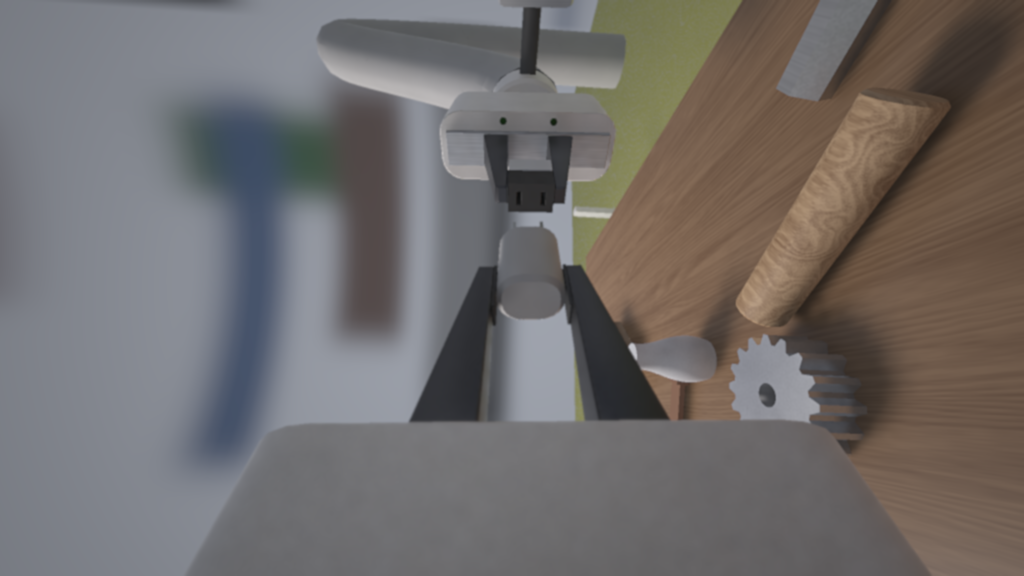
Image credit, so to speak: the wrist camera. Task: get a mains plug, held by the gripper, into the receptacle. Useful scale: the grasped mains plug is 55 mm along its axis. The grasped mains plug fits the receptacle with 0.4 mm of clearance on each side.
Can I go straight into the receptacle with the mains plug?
No. Turn the mains plug 3° clockwise, as seen from its rear end. Shift the mains plug 2 mm right and 4 mm toward the camera. Then slide it straight in.

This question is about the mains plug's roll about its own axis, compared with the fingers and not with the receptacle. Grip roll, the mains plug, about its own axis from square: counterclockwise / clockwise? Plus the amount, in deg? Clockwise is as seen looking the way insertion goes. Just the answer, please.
0°

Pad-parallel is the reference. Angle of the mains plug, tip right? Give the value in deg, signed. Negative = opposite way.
0
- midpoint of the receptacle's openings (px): (531, 198)
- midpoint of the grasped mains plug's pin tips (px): (527, 227)
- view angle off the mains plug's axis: 29°
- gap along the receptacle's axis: 22 mm
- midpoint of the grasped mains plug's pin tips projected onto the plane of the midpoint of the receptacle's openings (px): (526, 205)
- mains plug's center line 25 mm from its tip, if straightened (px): (529, 256)
